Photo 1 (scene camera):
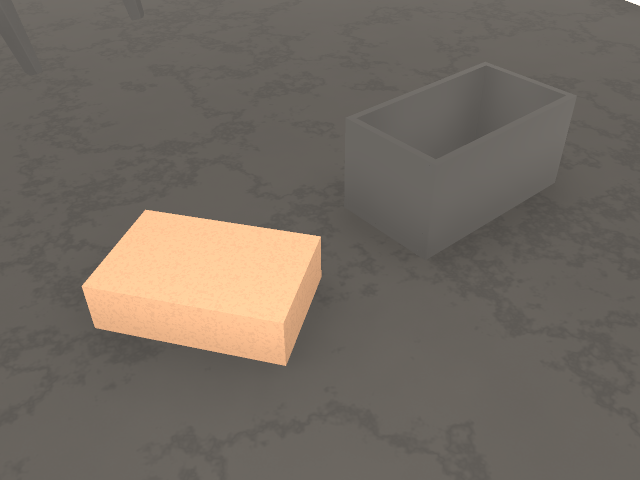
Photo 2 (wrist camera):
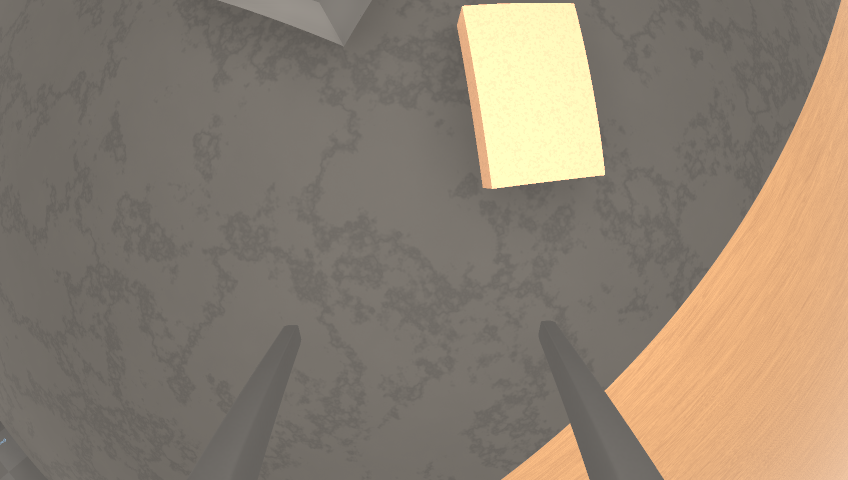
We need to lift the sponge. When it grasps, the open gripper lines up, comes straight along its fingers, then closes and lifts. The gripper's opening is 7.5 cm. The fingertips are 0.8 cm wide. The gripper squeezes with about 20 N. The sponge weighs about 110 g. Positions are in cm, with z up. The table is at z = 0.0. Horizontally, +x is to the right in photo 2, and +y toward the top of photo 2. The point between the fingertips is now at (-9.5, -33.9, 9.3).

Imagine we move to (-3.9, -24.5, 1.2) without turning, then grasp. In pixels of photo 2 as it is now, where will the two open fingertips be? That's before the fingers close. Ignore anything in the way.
(454, 86) and (592, 94)

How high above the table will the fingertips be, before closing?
1.2 cm

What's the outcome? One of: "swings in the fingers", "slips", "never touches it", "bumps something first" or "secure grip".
secure grip
